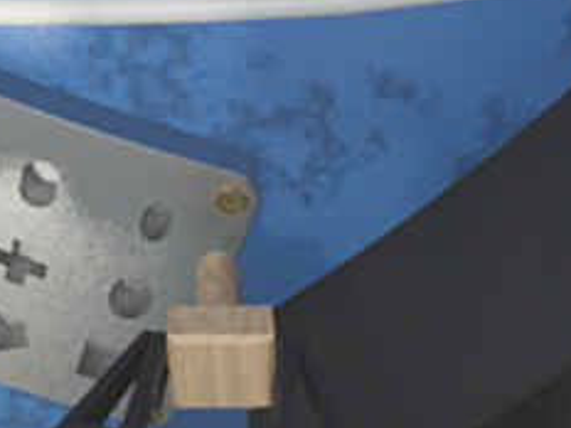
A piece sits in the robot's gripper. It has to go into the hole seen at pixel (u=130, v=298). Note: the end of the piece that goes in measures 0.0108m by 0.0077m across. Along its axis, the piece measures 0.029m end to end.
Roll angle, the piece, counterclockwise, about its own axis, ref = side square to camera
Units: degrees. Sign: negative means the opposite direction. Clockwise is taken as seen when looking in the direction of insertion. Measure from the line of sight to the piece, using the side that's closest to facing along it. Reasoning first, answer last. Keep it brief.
Across its tip, its midline runs from (197, 274) to (241, 274)
Square to the camera, that would run from (197, 274) to (241, 274)
So it's rolled about 0°
Answer: 0
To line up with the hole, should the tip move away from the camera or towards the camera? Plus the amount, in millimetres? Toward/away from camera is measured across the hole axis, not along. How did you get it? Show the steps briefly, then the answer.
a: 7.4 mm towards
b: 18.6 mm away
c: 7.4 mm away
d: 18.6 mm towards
Tip at (219, 274), hole at (130, 298)
Gap along the axis ≈ 12.4 mm
Pushed straight in, it lands at (220, 238)
Its miss has a component of 72.6 px towards the camera
Scale that way ≈ 3.9 px/mm
Offset = 72.6 / 3.9 = 18.6 mm
Answer: b
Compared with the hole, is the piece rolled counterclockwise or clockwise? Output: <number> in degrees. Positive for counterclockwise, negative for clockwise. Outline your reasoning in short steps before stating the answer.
Across its tip, its midline runs from (197, 274) to (241, 274)
Matched to the hole, that would run from (198, 269) to (240, 279)
So it's rolled about 17° counterclockwise
Answer: +17
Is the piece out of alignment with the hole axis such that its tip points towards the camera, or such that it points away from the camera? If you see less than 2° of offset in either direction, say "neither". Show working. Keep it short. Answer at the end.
If it were straight, the piece would be seen about 36° from end-on
It's seen about 33° from end-on
Its tail end leans 36 - 33 = 3° towards the camera, so its tip points away from the camera
Answer: Away
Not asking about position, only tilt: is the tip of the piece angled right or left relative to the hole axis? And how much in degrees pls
1° left
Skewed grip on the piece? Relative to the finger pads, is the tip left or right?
Left
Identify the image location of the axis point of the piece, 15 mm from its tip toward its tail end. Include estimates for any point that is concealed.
(220, 322)
